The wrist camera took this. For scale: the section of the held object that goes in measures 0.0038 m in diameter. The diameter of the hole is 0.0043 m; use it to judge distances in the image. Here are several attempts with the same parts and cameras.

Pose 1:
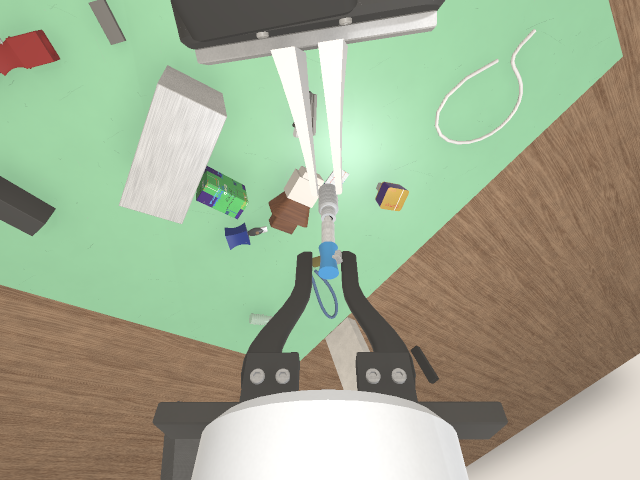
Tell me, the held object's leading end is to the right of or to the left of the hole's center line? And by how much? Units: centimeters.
0.04 cm left
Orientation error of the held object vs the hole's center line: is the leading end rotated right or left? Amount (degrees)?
0°
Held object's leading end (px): (327,217)
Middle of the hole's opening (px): (328,218)
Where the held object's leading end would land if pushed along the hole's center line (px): (327,217)

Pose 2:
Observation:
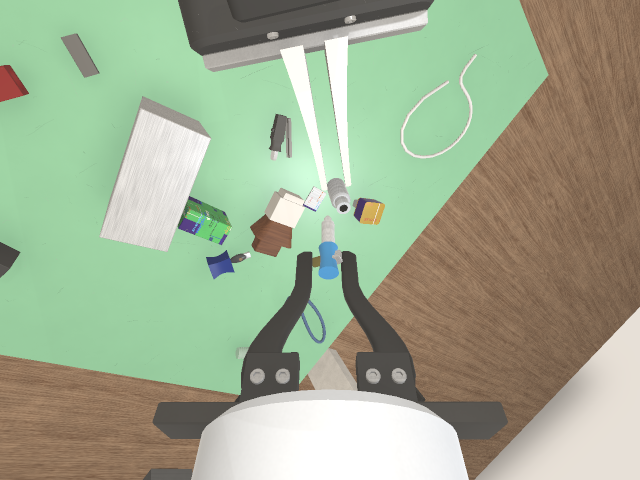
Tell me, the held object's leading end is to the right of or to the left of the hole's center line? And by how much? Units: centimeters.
0.89 cm left
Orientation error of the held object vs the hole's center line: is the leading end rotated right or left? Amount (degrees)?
10° right
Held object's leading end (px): (327,217)
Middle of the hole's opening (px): (343,208)
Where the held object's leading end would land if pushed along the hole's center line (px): (325,210)
